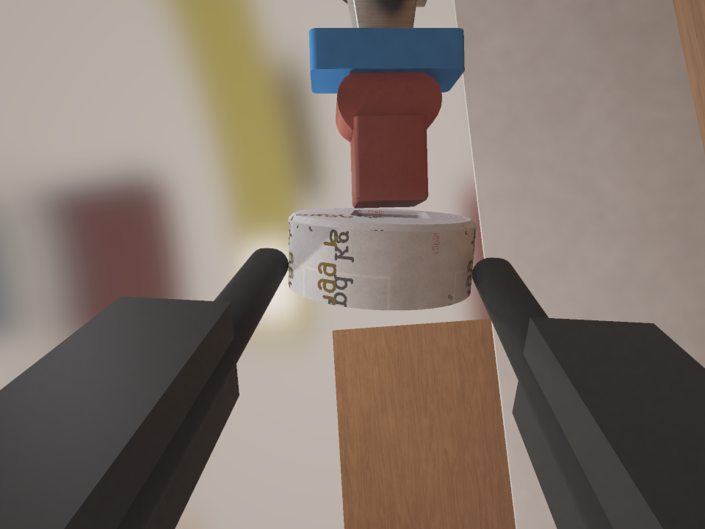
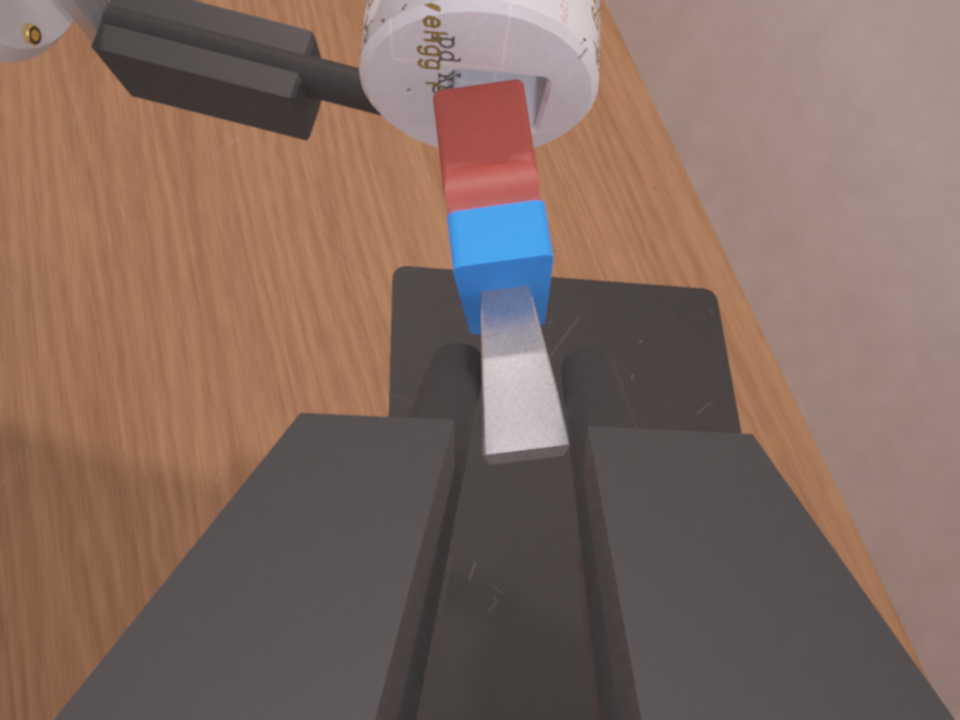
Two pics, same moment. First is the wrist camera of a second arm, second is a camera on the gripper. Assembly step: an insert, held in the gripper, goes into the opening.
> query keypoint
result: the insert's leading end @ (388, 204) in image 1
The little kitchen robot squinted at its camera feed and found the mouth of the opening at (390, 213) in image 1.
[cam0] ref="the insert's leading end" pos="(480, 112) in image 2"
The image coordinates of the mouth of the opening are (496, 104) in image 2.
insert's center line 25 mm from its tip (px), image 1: (385, 118)
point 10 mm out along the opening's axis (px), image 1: (391, 180)
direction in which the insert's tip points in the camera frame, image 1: [0.03, 1.00, 0.03]
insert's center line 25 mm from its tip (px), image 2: (493, 209)
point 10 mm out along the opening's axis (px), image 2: (494, 143)
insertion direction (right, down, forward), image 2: [0.05, -0.98, 0.19]
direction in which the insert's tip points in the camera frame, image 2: [-0.12, -0.96, 0.25]
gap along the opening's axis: 3 mm
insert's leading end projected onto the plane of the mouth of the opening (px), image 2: (480, 100)
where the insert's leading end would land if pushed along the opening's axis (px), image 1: (387, 214)
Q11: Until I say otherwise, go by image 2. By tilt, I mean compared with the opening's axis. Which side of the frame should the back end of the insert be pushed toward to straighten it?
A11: Left
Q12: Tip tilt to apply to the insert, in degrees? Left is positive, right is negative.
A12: -10°
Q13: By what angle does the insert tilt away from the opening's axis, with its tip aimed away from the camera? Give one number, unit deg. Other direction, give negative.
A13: +4
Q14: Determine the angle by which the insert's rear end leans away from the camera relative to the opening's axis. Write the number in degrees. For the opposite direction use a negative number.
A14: -4
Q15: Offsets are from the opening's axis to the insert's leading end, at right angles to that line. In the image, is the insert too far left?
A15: Yes
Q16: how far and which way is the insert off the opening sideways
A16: 4 mm left
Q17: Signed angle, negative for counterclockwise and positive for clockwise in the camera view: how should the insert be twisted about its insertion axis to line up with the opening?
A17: 7°
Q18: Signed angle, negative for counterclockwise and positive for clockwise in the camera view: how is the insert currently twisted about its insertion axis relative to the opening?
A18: -7°
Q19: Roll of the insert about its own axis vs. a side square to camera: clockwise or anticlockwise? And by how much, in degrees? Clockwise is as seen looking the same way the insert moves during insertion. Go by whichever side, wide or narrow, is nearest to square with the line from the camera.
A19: clockwise, 1 deg
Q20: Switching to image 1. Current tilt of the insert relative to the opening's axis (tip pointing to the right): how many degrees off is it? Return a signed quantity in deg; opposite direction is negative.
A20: +4
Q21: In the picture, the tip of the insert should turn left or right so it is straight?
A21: left
